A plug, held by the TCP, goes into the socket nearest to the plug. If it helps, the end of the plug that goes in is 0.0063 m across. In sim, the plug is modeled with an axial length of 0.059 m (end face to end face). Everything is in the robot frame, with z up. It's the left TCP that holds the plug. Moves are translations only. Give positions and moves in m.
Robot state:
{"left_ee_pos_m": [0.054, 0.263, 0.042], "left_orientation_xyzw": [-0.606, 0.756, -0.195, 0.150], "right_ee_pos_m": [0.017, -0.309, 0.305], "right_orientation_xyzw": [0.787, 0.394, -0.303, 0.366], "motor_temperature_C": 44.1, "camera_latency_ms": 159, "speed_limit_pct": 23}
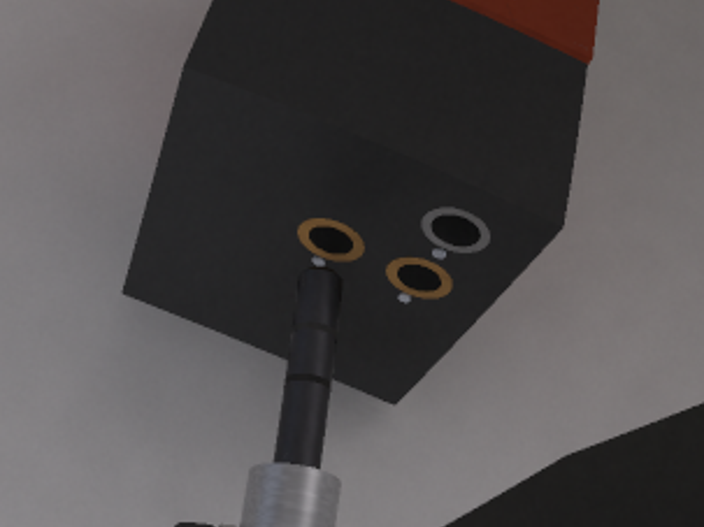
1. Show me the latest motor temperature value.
44.1 C
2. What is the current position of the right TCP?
[0.017, -0.309, 0.305]
